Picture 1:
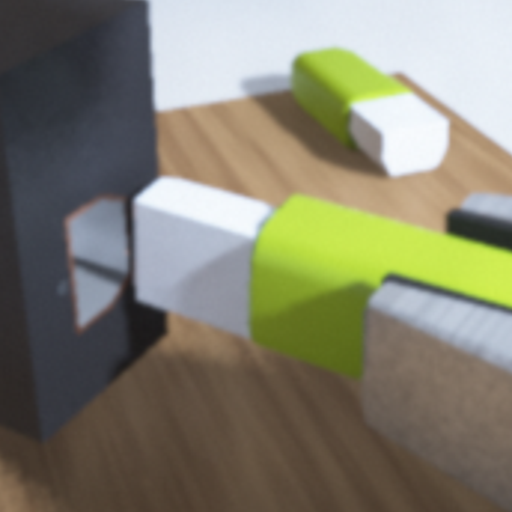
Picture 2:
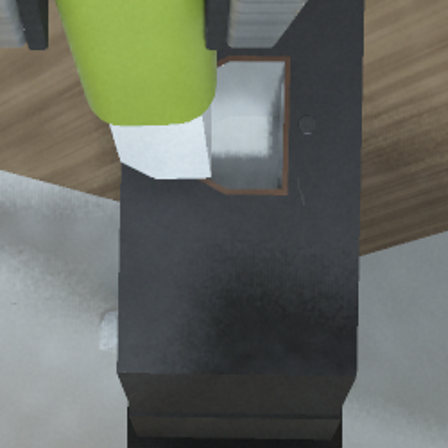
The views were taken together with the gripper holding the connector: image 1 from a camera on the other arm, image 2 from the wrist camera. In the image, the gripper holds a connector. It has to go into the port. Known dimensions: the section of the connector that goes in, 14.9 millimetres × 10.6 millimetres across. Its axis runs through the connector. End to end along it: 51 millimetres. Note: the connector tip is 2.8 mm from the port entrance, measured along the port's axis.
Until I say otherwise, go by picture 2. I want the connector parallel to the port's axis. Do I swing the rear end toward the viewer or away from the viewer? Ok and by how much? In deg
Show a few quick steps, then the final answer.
If it were straight, the connector would be seen about 21° from end-on
It's seen about 25° from end-on
Its rear end leans 25 - 21 = 4° away from the viewer, so its tip points toward the viewer
=> 4 degrees toward
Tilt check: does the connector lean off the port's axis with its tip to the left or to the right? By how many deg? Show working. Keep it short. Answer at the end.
Tip at [166, 118]
20 mm back along its center line: [148, 30]
If it were straight, that would be at [157, 42]
The difference has a component of 8.8 px to the left
At about 9.74 px/mm, that's 8.8 / 9.74 = 0.9 mm
Its rear end leans asin(0.9 / 20) = 3° that way, so its tip points to the right
=> 3 degrees right
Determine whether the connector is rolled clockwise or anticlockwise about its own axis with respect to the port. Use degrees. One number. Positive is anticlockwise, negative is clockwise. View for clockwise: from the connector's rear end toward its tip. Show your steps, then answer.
Across its tip, its midline runs from [121, 119] to [211, 116]
Matched to the port, that would run from [121, 118] to [211, 117]
So it's rolled about 1° anticlockwise
=> 1
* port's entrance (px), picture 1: [100, 256]
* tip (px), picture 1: [156, 231]
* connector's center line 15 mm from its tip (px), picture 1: [259, 264]
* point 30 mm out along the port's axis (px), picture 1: [315, 322]
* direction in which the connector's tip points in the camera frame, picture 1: [-0.84, -0.26, 0.48]
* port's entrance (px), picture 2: [237, 125]
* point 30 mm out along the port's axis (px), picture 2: [239, 8]
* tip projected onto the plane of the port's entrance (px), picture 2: [167, 126]
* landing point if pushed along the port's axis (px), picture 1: [138, 226]
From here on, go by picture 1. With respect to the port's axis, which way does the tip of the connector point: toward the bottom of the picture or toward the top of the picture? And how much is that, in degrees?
1 degree up
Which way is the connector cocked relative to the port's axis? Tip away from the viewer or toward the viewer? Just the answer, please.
toward
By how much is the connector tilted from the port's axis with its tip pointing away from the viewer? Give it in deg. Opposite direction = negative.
-4
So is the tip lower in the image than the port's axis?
no
